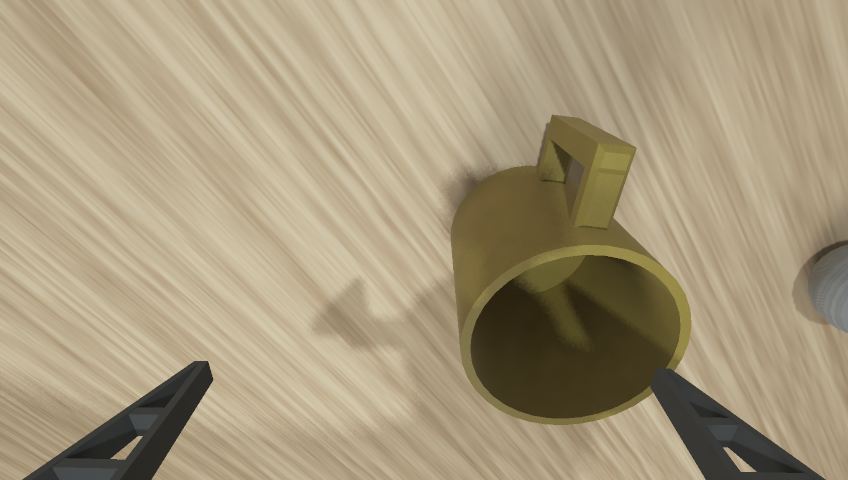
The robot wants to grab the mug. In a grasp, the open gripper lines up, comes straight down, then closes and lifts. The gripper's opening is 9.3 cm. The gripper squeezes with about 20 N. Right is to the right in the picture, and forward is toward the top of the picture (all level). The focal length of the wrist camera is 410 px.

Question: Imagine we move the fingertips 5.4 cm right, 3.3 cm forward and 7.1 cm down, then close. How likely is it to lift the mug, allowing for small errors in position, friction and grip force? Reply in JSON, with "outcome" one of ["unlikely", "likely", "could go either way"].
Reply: {"outcome": "likely"}

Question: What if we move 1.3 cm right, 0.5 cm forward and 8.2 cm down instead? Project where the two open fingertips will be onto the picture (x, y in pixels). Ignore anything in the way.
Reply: (344, 207) and (586, 210)
